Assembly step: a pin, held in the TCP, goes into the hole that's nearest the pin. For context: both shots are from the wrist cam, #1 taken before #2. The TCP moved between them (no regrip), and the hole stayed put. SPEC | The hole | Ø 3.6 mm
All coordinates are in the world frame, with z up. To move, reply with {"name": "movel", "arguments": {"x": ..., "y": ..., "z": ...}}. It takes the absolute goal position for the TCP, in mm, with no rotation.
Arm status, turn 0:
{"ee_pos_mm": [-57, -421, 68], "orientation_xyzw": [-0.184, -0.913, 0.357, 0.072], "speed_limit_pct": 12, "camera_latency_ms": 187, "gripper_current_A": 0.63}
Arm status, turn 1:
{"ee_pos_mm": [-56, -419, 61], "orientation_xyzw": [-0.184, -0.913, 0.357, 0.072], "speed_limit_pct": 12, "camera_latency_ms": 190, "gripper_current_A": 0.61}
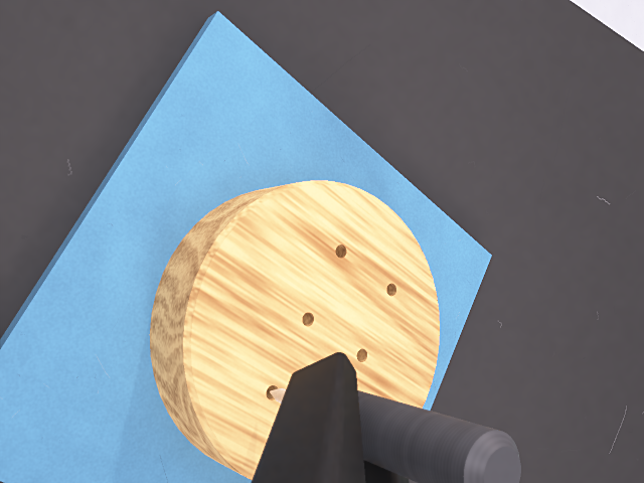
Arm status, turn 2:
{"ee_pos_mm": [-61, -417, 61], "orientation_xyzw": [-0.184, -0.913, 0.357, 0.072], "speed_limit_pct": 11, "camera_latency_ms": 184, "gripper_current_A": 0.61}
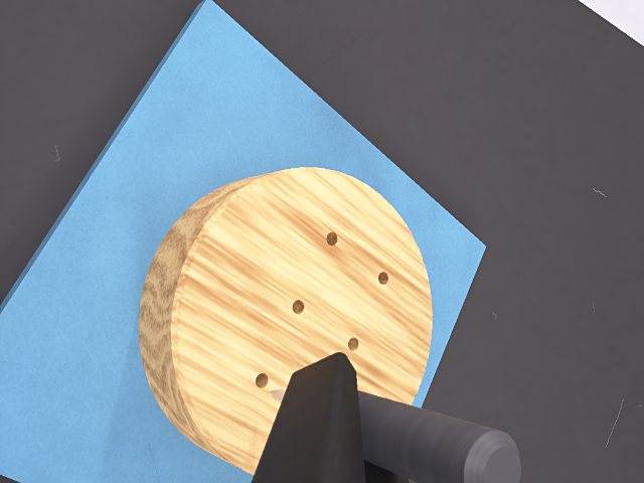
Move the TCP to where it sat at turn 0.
{"name": "movel", "arguments": {"x": -57, "y": -421, "z": 68}}
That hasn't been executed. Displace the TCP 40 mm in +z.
{"name": "movel", "arguments": {"x": -61, "y": -417, "z": 101}}
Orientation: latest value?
[-0.184, -0.913, 0.357, 0.072]
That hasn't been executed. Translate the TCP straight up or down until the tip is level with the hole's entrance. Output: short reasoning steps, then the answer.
Now at [-61, -417, 61]
Move by [0, 0, -4]
x: -61 + 0 = -61
y: -417 + 0 = -417
z: 61 - 4 = 57
Answer: {"name": "movel", "arguments": {"x": -61, "y": -417, "z": 57}}
